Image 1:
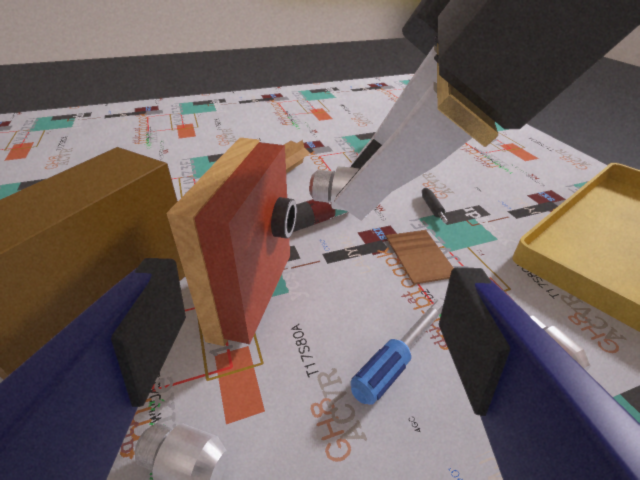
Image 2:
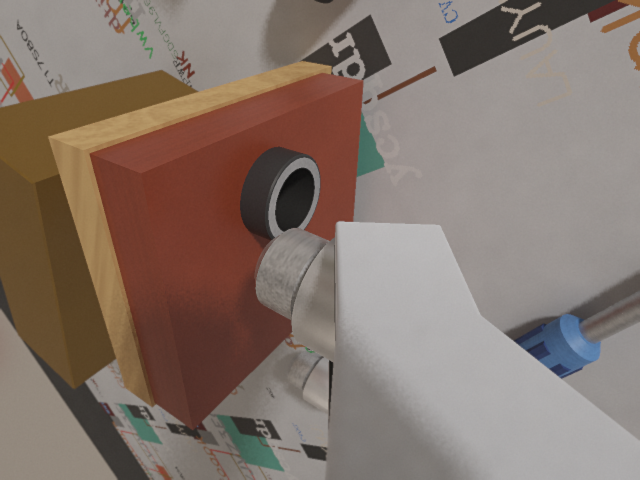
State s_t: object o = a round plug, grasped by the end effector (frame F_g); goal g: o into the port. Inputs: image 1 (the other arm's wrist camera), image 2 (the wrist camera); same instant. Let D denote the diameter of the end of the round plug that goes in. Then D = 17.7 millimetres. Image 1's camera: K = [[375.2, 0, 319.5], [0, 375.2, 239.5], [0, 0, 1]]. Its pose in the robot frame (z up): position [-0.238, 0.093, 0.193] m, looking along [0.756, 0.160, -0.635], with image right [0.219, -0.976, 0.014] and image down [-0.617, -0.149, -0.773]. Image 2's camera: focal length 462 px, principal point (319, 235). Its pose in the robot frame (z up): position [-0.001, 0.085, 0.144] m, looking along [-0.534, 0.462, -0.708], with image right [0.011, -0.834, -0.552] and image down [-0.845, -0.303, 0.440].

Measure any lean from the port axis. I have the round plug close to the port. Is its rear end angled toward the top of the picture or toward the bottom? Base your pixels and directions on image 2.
Bottom
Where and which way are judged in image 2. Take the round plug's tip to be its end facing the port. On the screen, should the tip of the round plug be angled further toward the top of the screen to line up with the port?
No
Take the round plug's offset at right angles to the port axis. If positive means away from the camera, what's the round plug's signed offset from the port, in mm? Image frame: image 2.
-21.1 mm
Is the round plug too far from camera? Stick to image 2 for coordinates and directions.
No
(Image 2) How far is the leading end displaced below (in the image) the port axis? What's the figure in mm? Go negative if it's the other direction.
15.6
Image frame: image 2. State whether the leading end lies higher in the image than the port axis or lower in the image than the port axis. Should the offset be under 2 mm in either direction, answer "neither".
Lower
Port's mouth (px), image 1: (290, 218)
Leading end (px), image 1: (312, 184)
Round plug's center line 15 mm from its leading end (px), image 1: (337, 187)
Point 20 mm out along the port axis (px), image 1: (322, 223)
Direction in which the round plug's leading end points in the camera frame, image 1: [-0.97, -0.15, 0.21]
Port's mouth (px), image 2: (295, 200)
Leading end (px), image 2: (274, 262)
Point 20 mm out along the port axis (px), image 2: (361, 223)
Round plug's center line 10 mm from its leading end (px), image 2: (312, 281)
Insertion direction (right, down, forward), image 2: [-0.83, -0.32, 0.45]
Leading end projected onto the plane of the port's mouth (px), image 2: (227, 242)
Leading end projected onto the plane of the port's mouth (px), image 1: (289, 181)
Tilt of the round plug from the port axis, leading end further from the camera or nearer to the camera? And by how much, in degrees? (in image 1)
Further, 2°
